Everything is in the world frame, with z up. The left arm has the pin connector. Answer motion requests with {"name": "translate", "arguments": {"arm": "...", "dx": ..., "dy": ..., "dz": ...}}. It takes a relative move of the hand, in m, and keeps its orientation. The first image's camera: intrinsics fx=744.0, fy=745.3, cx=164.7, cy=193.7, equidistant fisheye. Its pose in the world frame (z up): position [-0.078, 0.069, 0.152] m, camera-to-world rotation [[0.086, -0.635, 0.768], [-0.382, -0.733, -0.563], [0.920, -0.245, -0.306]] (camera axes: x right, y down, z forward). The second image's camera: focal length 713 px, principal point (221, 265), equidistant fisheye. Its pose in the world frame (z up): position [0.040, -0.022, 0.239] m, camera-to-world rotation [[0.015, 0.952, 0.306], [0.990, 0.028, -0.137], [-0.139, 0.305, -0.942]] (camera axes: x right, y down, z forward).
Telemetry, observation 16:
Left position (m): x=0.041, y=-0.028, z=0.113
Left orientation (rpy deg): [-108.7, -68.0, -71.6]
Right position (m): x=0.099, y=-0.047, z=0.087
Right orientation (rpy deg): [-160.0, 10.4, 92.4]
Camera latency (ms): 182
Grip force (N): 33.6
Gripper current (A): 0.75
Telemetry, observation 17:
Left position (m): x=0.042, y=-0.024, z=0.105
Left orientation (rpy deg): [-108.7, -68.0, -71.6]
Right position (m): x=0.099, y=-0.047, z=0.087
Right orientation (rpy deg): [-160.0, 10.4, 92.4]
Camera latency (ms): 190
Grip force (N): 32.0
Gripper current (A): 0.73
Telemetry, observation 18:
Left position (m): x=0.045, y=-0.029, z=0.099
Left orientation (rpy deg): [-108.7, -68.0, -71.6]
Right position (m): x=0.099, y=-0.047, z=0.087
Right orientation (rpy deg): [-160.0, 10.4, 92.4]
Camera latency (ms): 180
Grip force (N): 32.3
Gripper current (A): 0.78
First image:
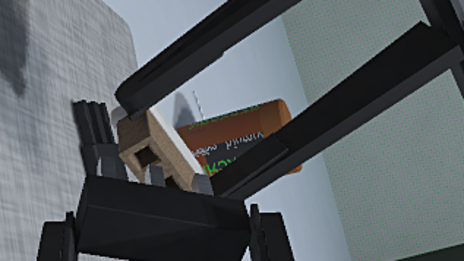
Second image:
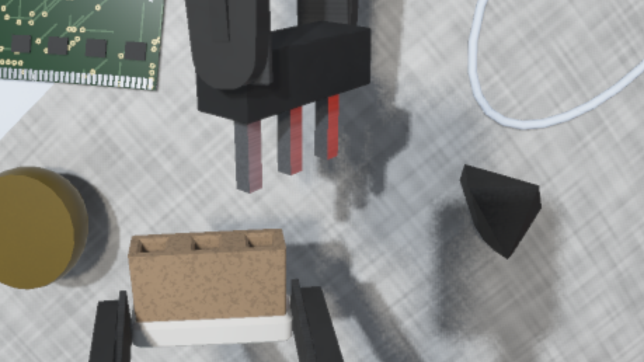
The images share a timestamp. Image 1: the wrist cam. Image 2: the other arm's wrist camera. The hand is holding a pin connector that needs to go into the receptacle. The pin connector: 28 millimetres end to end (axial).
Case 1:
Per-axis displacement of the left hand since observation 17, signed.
x=0.003, y=-0.005, z=-0.006

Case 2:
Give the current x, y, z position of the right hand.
x=0.099, y=-0.047, z=0.087

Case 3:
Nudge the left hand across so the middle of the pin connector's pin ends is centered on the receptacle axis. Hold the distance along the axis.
{"name": "translate", "arguments": {"arm": "left", "dx": 0.000, "dy": -0.019, "dz": -0.002}}

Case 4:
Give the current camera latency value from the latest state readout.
180 ms
